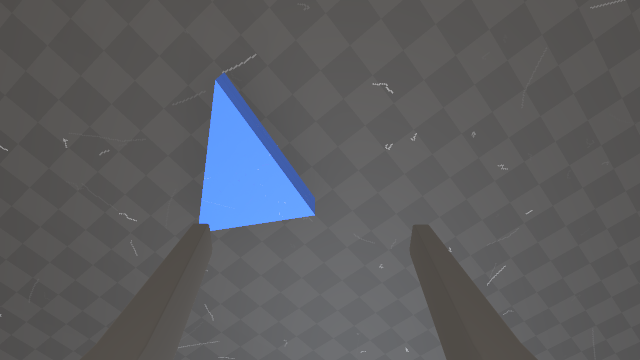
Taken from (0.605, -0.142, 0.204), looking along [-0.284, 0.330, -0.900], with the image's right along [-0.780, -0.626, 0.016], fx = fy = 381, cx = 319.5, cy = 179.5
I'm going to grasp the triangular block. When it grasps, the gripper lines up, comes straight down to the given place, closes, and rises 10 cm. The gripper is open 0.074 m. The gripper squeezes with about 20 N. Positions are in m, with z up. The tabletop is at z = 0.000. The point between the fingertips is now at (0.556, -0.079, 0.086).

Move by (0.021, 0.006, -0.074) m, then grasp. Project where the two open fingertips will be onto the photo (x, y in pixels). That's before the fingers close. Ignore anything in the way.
(204, 143) and (343, 144)

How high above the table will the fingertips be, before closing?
0.012 m

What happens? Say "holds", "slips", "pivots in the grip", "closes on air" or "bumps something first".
holds

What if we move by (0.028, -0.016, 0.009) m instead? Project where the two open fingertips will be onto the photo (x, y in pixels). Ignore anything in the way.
(154, 172) and (390, 173)

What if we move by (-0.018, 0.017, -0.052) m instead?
(247, 218) and (389, 219)
